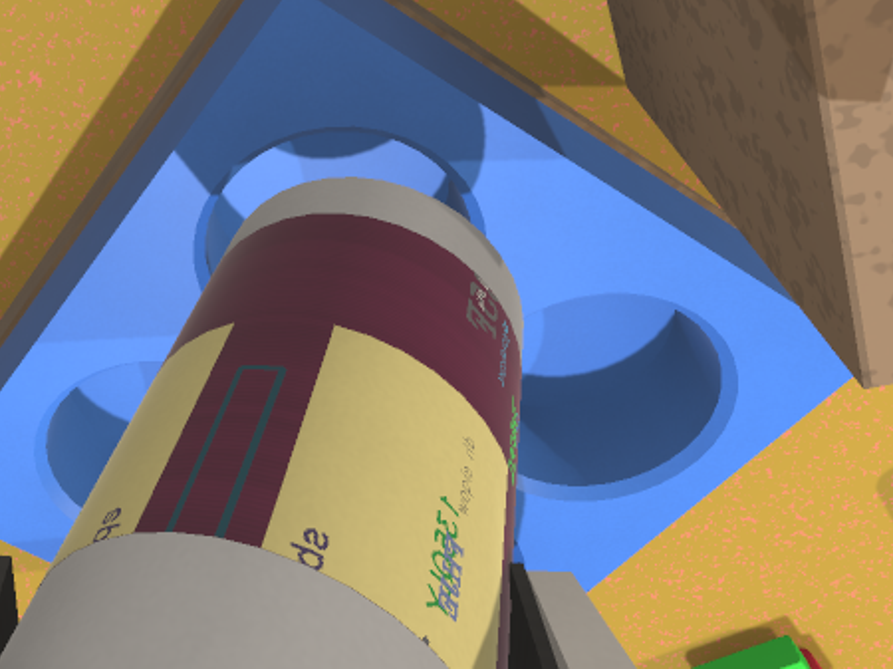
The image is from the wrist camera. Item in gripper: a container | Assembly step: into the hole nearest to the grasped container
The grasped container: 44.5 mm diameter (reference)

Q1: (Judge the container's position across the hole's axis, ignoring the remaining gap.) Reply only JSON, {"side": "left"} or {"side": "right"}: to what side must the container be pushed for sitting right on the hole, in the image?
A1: {"side": "left"}
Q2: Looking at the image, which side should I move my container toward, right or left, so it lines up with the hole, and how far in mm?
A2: Left, 3.6 mm
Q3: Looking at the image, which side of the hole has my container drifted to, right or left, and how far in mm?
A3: Right, 3.6 mm
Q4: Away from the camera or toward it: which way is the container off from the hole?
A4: toward
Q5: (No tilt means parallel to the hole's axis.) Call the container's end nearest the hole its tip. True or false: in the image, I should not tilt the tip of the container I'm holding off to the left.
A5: False
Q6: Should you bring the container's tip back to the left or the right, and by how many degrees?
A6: The left, 16°
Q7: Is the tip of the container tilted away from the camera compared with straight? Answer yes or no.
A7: yes
